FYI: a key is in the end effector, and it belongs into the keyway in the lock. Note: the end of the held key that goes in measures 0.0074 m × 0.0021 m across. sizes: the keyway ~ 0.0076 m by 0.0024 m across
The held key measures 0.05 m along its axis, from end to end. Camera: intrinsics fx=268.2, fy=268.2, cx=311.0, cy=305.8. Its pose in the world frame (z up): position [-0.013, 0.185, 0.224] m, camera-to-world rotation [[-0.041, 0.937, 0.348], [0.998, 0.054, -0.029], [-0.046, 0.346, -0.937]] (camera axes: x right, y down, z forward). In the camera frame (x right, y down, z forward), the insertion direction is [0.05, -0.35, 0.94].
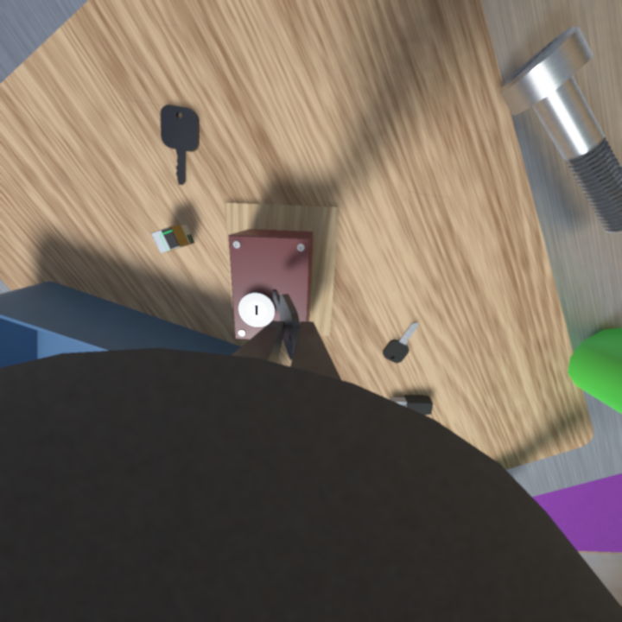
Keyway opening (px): [256, 310]
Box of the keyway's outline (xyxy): [254, 304, 258, 315]
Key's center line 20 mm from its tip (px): [281, 308]
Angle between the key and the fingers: 24 degrees
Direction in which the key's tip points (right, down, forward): [-0.31, -0.51, 0.80]
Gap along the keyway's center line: 10.9 mm
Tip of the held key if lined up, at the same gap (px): [252, 316]
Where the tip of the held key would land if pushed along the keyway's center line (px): [277, 285]
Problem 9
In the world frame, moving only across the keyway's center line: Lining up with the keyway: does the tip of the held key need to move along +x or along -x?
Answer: +x
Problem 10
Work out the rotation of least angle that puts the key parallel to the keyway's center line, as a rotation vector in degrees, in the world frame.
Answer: [21, -11, 0]
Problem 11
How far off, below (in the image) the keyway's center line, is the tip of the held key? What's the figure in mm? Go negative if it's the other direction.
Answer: -17.0
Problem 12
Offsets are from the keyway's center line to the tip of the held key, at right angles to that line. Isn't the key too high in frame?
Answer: Yes
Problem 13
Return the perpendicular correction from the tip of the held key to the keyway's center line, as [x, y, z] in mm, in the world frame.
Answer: [17.5, -13.6, 0.0]
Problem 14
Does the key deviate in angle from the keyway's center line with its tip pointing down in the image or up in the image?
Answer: Up
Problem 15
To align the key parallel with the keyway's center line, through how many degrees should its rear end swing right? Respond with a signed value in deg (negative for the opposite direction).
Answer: -20
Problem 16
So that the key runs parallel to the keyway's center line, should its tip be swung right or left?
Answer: Right
